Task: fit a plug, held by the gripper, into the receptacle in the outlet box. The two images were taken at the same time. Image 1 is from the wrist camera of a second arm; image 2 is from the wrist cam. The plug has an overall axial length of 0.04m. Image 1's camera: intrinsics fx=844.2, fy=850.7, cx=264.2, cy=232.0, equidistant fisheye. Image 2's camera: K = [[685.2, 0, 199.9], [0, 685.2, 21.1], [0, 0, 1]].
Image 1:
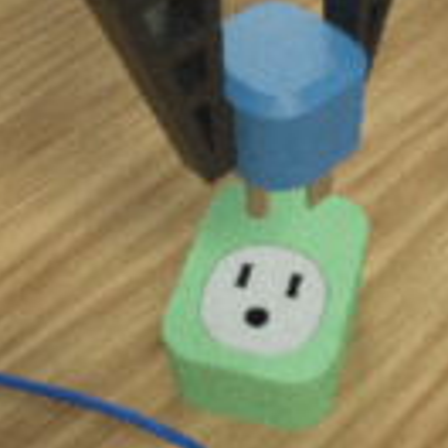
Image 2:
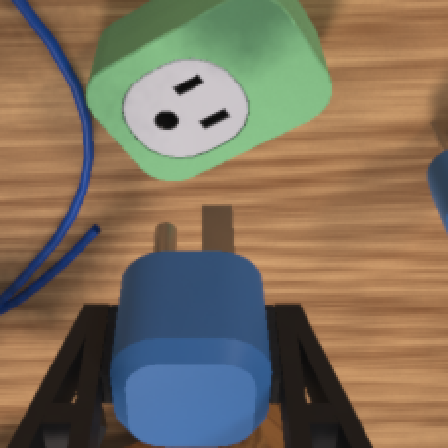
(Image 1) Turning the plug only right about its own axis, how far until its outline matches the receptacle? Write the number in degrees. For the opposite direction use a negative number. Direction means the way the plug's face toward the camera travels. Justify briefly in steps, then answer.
Across its tip, its midline runs from x=249, y=218 to x=307, y=177
Matched to the receptacle, that would run from x=269, y=227 to x=289, y=169
So it's rolled about 32° left
So: 32
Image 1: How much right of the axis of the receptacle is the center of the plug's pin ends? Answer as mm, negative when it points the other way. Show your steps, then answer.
Tip at x=279, y=197, receptacle at x=263, y=297
Gap along the axis ≈ 37.2 mm
Pushed straight in, it lands at x=281, y=301
Its miss has a component of 17.9 px right
Scale that way ≈ 4.13 px/mm
Offset = 17.9 / 4.13 = 4.3 mm
So: 4.3
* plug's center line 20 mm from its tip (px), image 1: x=277, y=126
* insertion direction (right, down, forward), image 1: [0.03, 0.64, 0.77]
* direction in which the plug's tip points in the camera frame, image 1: [0.03, 0.64, 0.77]
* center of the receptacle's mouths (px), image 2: x=185, y=110
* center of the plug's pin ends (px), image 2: x=193, y=228
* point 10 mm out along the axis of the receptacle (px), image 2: x=184, y=135
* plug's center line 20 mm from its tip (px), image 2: x=192, y=307
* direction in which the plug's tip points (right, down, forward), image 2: [0.00, -0.49, 0.87]
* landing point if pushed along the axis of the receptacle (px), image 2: x=194, y=122
